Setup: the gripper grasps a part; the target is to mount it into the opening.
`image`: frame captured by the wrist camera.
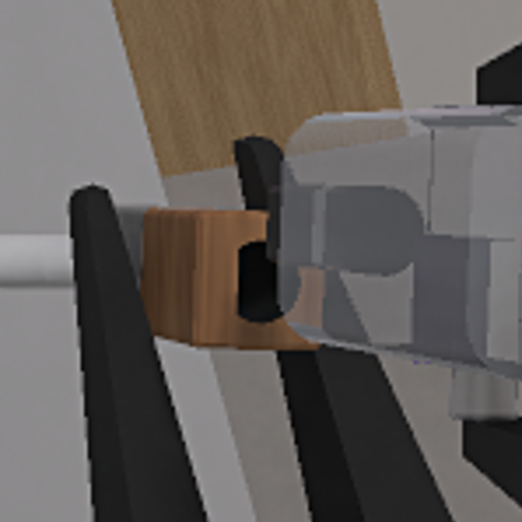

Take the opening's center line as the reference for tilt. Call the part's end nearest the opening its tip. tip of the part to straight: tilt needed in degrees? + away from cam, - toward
+2°
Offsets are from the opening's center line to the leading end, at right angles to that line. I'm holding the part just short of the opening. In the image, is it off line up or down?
up
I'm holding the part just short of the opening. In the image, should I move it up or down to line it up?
down
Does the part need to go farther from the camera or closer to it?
Farther from the camera, by 2.9 mm.
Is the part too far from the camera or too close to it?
Too close to the camera, by 2.9 mm.
